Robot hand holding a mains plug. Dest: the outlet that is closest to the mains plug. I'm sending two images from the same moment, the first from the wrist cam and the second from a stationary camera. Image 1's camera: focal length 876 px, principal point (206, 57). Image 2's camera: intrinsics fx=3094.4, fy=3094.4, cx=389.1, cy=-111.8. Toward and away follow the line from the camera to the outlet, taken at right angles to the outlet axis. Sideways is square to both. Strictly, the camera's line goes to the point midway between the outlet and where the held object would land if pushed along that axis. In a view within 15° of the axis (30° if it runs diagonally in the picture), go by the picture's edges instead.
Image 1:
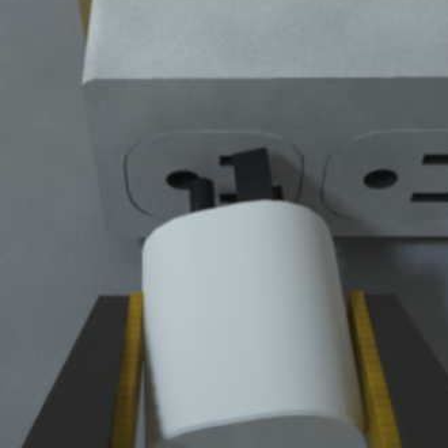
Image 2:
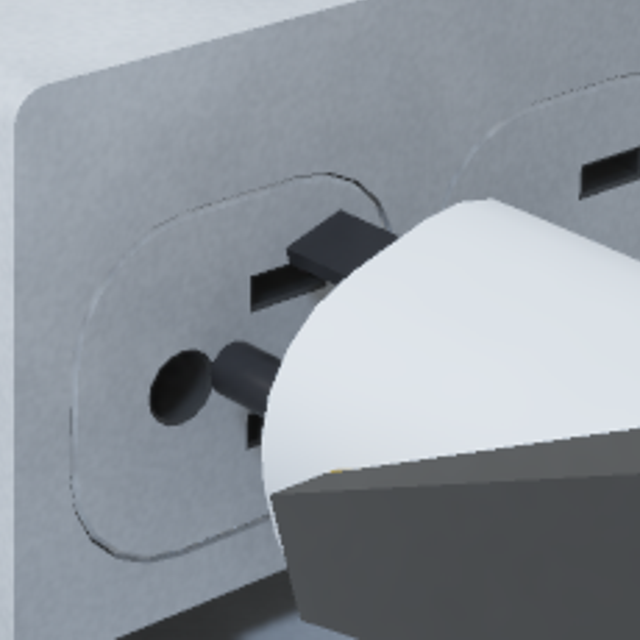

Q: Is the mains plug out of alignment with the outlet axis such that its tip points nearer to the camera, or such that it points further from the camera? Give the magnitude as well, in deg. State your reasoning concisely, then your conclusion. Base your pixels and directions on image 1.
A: If it were straight, the mains plug would be seen about 56° from end-on
It's seen about 55° from end-on
Its tail end leans 56 - 55 = 1° nearer to the camera, so its tip points further from the camera
Answer: 1 degree further

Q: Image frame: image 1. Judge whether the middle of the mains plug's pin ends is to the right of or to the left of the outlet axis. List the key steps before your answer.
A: Tip at (231, 176), outlet at (214, 180)
Gap along the axis ≈ 1.3 mm
Pushed straight in, it lands at (231, 170)
Its miss has a component of 17.3 px to the right
Scale that way ≈ 5.28 px/mm
Offset = 17.3 / 5.28 = 3.3 mm
Answer: Right

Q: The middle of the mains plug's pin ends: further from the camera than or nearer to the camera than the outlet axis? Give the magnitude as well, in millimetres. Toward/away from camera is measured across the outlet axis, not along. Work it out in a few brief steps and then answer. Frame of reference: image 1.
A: Image 1: tip at (231, 176), outlet at (214, 180)
Image 2: tip at (280, 328), outlet at (238, 367)
Let g be the gap along the axis, d the offset away from image 1's camera, and s the offset to the right in image 1
s ≈ 3.3 mm
In image 1 it looks -0.7 mm out along the axis: 0.83 g + 0.56 d - 0.01 s = -0.7
In image 2 it looks -4.5 mm across the axis (down is positive): 0.76 d - 0.65 s = -4.5
Solving: g = 1.3 mm, d = -3.1 mm
Answer: 3.1 mm nearer

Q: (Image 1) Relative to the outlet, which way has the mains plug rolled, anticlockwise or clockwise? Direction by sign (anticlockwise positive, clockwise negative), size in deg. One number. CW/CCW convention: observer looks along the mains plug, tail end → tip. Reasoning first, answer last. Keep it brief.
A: Across its tip, its midline runs from (189, 185) to (274, 167)
Matched to the outlet, that would run from (187, 178) to (274, 174)
So it's rolled about 15° anticlockwise
Answer: 15

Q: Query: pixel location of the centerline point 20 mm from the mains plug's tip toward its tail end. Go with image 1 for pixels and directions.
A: (240, 272)

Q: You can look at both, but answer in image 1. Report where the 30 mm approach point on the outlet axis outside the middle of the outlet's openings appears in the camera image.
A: (215, 329)

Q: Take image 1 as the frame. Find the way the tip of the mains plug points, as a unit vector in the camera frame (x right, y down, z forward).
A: [-0.06, -0.73, 0.68]

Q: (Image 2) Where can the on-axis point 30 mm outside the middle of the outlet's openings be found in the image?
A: (484, 517)

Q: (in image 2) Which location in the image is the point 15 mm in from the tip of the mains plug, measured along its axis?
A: (408, 392)

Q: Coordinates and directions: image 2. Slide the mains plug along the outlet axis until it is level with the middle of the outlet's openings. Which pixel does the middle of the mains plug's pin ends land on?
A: (270, 322)
